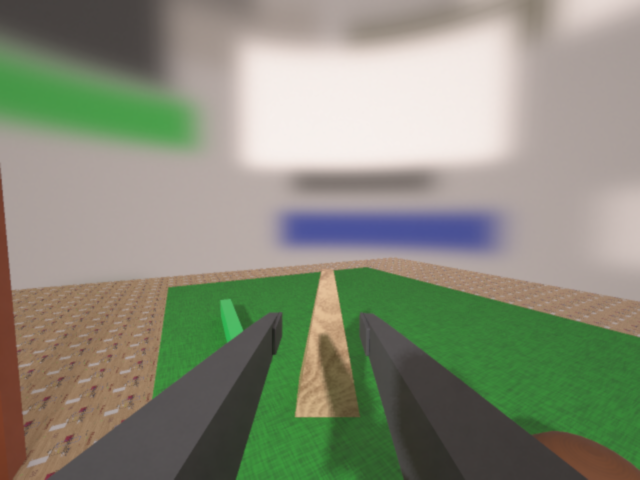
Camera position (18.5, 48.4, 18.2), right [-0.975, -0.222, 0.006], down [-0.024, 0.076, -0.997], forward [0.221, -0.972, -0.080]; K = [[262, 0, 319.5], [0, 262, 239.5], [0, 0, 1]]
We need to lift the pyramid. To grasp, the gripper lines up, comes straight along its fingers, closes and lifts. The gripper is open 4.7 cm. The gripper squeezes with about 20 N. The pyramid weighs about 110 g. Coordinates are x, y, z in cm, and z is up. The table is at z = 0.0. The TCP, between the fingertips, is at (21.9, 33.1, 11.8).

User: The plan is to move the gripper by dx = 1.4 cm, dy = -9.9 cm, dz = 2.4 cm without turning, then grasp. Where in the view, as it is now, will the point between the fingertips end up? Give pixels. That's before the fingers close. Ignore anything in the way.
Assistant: (329, 259)

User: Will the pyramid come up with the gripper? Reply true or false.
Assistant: false
